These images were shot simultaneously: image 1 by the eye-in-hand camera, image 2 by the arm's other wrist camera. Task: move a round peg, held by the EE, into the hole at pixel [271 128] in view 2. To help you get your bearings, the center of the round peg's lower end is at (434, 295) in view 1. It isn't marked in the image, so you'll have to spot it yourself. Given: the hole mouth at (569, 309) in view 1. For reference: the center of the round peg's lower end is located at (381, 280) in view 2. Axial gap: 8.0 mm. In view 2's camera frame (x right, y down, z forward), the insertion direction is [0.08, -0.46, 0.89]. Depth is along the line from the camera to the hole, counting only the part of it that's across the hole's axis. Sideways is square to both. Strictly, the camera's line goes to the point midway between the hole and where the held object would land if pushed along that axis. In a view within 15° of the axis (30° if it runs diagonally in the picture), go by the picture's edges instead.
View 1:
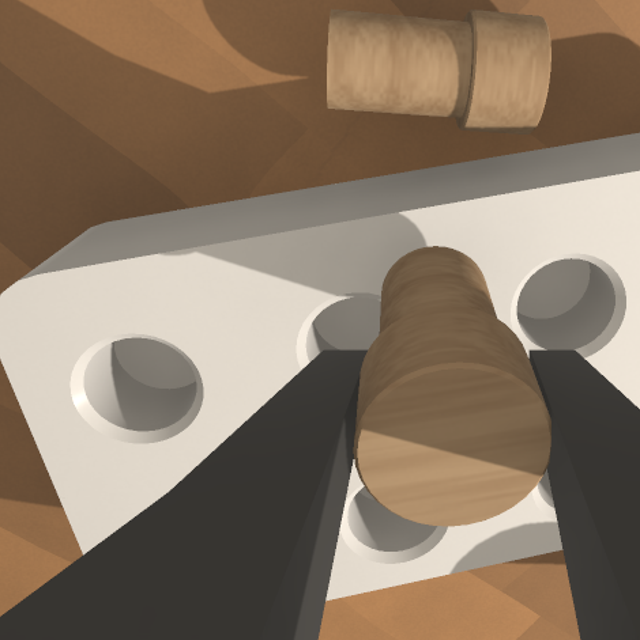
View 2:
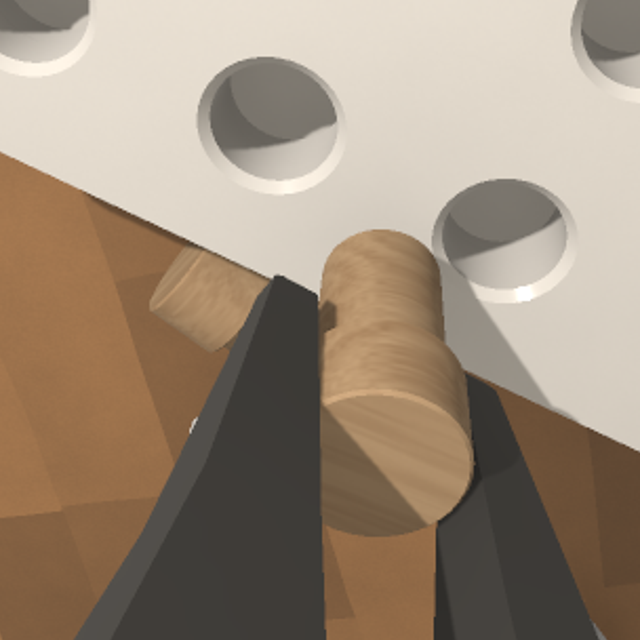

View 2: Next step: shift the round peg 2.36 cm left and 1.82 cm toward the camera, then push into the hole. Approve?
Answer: Not yet. Tilt the round peg's tail end 3 degrees left, pivoting on its tip. Then make that move, and slide it straight in.
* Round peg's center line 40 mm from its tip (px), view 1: (453, 435)
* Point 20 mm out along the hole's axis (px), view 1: (603, 357)
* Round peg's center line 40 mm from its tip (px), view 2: (376, 452)
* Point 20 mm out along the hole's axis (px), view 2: (247, 186)
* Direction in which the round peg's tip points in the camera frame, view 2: [0.02, -0.45, 0.89]
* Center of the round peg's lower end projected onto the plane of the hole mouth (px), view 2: (385, 254)
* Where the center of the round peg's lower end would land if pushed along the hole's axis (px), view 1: (430, 279)
